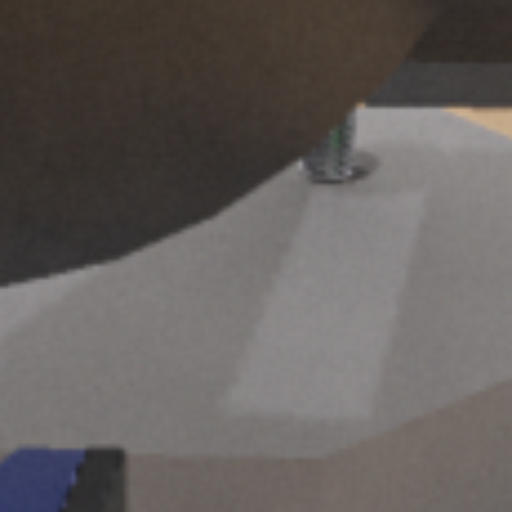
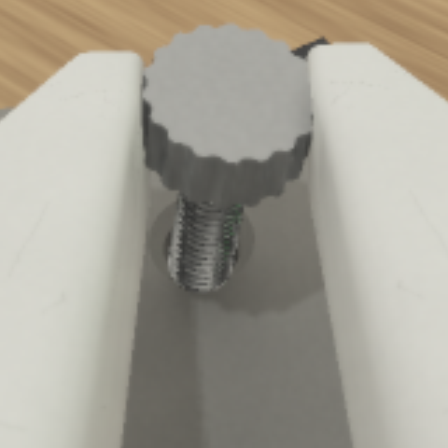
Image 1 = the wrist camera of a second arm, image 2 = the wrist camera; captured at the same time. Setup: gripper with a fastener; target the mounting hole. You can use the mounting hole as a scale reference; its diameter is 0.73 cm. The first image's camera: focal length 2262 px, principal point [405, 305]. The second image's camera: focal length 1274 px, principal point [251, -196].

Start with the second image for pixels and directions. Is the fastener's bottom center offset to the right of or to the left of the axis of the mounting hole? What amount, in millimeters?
0.3 mm left
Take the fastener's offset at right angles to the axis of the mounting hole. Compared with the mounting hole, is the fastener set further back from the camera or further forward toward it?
Further forward
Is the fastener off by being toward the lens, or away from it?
Toward the lens, 3.4 mm.
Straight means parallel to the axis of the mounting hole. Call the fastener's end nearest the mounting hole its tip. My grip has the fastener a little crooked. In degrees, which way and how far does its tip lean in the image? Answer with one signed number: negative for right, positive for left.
8°
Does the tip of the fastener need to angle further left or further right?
Further right
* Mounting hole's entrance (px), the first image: [334, 166]
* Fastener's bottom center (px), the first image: [325, 170]
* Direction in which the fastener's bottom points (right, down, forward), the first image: [-0.08, 0.89, 0.44]
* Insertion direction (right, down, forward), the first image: [0.05, 0.90, 0.43]
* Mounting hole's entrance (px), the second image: [201, 239]
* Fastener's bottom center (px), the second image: [199, 266]
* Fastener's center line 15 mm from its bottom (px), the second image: [218, 162]
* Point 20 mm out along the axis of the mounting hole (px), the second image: [194, 101]
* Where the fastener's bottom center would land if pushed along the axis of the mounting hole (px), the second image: [199, 272]
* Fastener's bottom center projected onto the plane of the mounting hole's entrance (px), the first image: [325, 178]
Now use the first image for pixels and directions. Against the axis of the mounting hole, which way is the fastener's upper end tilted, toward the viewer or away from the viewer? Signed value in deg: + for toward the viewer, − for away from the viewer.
1
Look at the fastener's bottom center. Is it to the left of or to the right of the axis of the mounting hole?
Left
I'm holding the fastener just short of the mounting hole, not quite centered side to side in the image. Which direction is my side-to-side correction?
Rightward.
